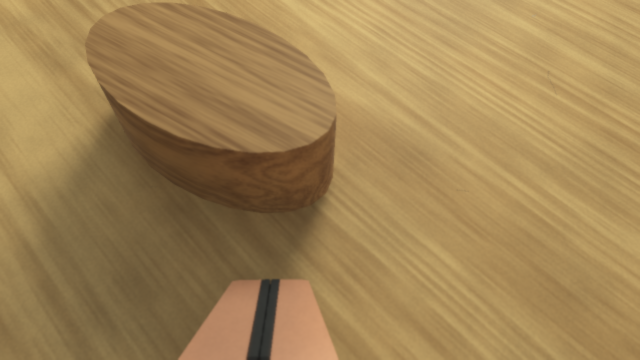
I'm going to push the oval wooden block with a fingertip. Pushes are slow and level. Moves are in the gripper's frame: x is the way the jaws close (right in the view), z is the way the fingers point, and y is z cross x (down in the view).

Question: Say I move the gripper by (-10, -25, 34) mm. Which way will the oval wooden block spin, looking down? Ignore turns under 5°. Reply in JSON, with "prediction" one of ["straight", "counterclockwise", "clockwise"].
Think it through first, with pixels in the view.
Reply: The push goes from (271, 285) to (244, 145).
In the view, it goes mostly up.
The center of mass is at (214, 104). Projected to the push's height, it's at (215, 109).
The push's line passes right of the center of mass.
Pushing up, right of the center of mass, turns it counterclockwise.
Answer: {"prediction": "counterclockwise"}
